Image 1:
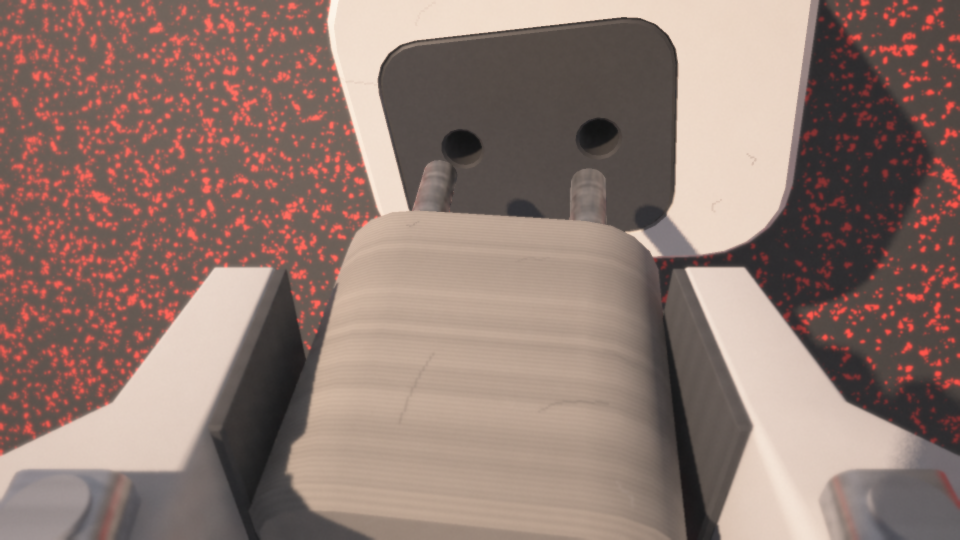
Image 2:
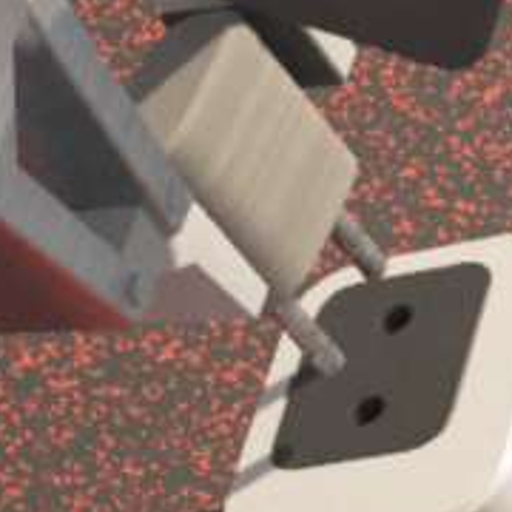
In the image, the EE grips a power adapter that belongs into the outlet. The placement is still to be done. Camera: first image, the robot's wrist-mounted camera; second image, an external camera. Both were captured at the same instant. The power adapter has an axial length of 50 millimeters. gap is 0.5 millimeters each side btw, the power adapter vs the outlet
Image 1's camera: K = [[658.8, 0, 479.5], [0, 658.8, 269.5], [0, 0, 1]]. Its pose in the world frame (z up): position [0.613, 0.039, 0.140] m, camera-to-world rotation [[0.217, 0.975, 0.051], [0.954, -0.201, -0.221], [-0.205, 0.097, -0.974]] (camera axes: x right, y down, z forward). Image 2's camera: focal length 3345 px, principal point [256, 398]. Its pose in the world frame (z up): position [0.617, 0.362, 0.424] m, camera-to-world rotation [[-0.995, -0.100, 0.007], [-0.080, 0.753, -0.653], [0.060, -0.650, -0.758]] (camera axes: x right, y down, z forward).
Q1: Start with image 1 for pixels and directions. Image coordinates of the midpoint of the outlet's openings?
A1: [529, 144]

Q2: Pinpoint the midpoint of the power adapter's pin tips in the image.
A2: [514, 175]

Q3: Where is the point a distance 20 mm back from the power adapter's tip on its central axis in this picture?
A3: [499, 287]

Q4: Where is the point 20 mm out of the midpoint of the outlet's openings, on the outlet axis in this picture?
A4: [514, 223]

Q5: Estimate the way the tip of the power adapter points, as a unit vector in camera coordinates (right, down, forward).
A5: [0.12, -0.70, 0.70]

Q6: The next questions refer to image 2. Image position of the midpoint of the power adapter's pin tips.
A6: [356, 319]

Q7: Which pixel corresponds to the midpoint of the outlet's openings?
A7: [380, 364]

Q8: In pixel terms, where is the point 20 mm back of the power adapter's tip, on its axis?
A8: [281, 229]

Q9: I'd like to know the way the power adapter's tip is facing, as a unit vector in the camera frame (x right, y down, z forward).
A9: [0.56, 0.64, 0.52]

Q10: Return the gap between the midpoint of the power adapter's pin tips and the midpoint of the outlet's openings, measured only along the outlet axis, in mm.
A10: 8.6

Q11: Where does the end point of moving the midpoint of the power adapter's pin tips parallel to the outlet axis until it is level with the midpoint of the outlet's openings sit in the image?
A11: [381, 358]

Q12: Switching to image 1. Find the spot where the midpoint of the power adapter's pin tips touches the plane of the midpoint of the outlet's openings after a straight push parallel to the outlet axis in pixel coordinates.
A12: [520, 145]

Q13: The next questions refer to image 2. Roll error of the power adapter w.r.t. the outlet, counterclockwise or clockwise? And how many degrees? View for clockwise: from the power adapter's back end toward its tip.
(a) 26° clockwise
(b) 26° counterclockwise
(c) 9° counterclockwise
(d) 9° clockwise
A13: d

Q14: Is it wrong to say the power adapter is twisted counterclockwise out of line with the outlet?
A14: Yes

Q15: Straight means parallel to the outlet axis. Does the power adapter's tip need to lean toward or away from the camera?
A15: It needs to lean away from the camera.

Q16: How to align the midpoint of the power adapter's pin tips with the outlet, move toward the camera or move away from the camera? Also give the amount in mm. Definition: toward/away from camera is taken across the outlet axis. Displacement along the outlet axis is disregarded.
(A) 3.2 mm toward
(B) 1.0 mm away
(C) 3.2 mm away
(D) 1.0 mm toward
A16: D

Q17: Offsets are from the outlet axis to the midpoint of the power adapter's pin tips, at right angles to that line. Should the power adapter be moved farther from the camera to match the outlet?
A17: No

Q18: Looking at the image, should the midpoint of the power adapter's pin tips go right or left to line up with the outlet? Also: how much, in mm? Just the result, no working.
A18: 0.7 mm left

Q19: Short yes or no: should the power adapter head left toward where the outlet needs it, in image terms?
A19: Yes
